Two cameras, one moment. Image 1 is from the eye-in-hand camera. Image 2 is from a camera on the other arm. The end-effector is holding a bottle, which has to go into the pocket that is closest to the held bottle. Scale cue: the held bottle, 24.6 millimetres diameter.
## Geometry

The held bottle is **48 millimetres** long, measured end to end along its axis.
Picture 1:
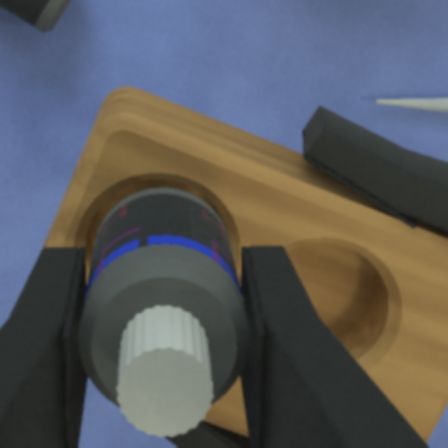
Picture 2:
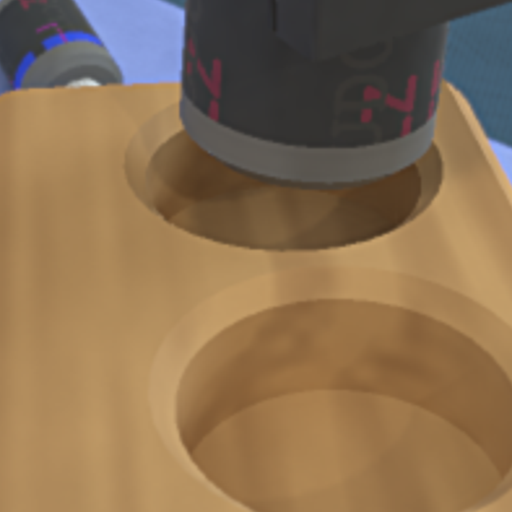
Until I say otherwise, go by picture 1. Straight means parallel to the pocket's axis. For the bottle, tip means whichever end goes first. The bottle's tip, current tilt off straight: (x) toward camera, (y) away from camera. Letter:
y
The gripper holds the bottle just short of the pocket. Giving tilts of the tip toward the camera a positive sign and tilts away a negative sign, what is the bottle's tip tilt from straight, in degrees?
-3°
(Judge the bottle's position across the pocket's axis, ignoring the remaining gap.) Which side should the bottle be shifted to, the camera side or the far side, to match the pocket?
The far side, 1.8 mm.
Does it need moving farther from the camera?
Yes.
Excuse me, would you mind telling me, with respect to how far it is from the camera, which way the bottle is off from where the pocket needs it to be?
Too near the camera
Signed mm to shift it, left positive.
0.9 mm
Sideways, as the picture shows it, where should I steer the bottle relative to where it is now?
Further left
